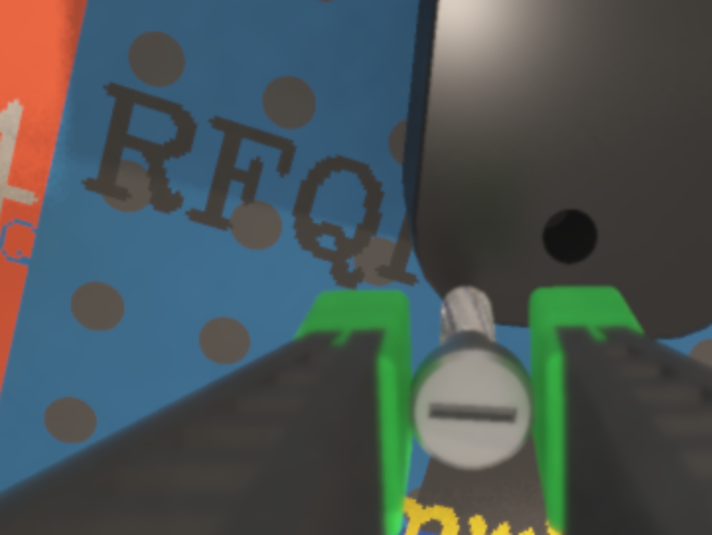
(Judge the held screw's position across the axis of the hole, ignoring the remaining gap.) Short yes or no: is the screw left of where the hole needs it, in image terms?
Yes
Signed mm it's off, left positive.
14.1 mm
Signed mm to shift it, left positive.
-14.1 mm
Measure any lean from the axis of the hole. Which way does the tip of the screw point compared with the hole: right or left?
Right
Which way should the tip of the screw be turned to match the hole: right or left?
Left
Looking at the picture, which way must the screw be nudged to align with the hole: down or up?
Up
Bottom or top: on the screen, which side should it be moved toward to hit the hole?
top
